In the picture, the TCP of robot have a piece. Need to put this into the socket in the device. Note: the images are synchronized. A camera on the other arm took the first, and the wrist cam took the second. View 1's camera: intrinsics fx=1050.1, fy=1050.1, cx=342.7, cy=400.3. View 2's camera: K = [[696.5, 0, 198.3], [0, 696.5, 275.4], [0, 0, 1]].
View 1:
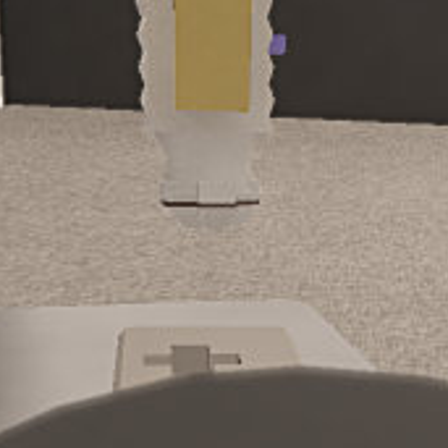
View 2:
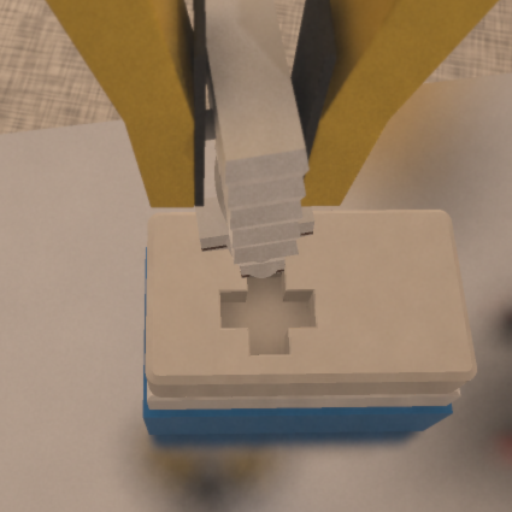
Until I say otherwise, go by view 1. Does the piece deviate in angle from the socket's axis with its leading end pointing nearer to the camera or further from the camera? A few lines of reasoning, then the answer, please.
If it were straight, the piece would be seen about 79° from end-on
It's seen about 84° from end-on
Its rear end leans 84 - 79 = 5° further from the camera, so its leading end points nearer to the camera
Answer: Nearer
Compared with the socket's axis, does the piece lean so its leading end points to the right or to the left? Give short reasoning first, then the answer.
Leading end at [211, 226]
20 mm back along its center line: [208, 135]
If it were straight, that would be at [211, 136]
The difference has a component of 3.1 px to the left
At about 4.55 px/mm, that's 3.1 / 4.55 = 0.7 mm
Its rear end leans asin(0.7 / 20) = 2° that way, so its leading end points to the right
Answer: Right
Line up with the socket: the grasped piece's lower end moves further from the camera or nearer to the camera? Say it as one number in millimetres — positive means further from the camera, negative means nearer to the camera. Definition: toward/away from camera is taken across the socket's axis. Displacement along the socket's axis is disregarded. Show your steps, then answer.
View 1: leading end at [211, 226], socket at [191, 358]
View 2: leading end at [254, 234], socket at [267, 308]
Let g be the gap along the axis, d the offset away from view 1's camera, and s the offset to the right in view 1
s ≈ 4.6 mm
In view 1 it looks 30.0 mm out along the axis: 0.95 g + 0.3 d = 30.0
In view 2 it looks -6.4 mm across the axis (right is positive): -0.97 d - 0.26 s = -6.4
Solving: g = 29.9 mm, d = 5.4 mm
Answer: -5.4
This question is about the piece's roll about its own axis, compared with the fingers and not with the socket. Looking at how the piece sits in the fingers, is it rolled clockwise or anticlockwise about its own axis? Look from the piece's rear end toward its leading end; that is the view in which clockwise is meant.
Anticlockwise
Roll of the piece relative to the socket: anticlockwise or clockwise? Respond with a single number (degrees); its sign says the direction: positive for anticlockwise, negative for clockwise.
+7
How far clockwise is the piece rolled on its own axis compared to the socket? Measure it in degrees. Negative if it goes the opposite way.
-7
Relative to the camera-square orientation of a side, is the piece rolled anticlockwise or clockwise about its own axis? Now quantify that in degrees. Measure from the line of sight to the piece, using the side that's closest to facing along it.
Anticlockwise, 9°
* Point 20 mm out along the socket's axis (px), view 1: [190, 273]
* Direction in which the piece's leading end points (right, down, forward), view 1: [0.00, 0.97, 0.26]
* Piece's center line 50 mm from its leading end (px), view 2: [249, 75]
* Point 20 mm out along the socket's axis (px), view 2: [276, 275]
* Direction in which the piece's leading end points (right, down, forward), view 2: [0.09, 0.35, 0.93]
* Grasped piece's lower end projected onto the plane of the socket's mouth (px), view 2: [244, 289]
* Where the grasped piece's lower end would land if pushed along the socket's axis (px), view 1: [211, 351]
